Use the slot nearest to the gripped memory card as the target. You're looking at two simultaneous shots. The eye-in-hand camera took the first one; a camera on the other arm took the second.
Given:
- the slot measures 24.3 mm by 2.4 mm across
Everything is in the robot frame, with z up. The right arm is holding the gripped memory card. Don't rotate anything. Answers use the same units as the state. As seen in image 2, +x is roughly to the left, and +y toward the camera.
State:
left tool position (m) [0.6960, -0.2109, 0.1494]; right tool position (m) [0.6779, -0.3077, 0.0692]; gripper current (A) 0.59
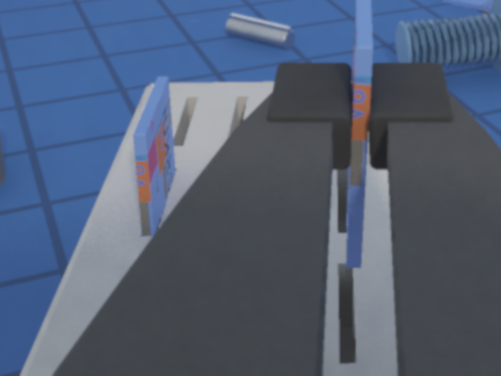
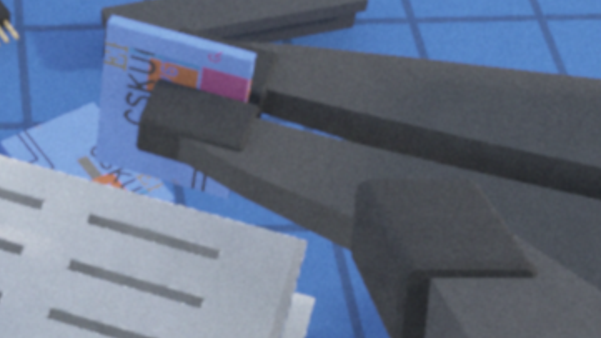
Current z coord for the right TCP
0.0692
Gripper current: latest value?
0.59 A
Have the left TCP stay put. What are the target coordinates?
[0.6960, -0.2109, 0.1494]
